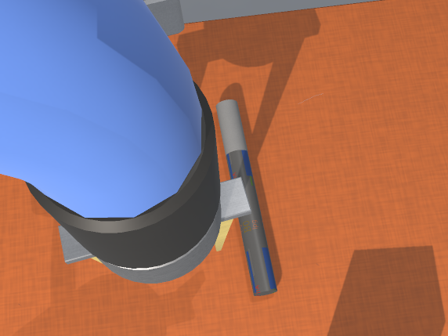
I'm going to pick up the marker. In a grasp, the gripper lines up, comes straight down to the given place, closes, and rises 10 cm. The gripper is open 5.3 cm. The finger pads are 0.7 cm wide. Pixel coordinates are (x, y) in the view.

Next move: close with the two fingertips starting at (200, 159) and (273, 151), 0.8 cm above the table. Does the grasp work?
Yes.
